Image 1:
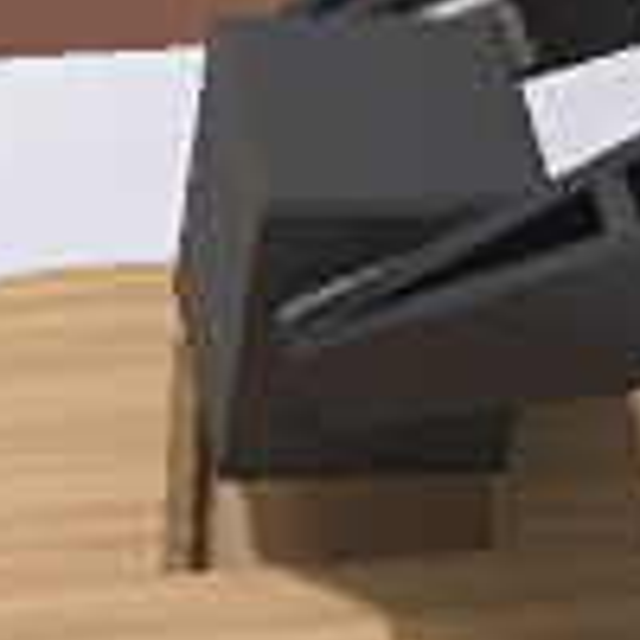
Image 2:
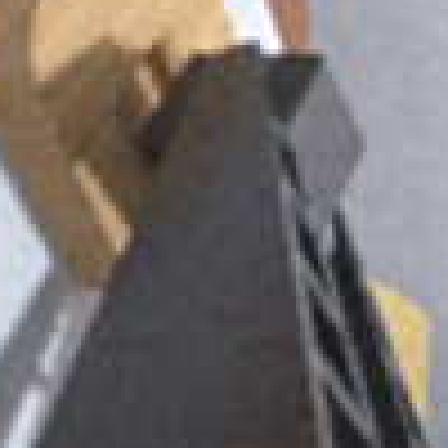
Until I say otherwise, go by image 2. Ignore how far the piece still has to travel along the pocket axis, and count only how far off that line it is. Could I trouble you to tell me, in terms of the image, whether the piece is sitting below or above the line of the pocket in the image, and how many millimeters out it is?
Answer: Below, 2.1 mm
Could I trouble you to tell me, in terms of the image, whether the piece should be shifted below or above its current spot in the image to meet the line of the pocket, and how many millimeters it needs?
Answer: Above, 2.1 mm
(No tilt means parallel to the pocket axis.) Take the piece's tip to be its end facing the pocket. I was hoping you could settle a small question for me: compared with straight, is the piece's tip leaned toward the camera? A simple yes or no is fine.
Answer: No
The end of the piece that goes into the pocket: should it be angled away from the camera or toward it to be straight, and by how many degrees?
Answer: Toward the camera, 11°
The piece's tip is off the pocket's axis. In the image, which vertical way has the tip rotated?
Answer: Up
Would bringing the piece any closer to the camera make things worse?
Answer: No
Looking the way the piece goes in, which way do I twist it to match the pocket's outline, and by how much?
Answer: Clockwise, 11°
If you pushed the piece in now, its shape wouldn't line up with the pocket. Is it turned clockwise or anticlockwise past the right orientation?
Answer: It's turned anticlockwise past it.
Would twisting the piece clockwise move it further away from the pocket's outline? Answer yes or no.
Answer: No
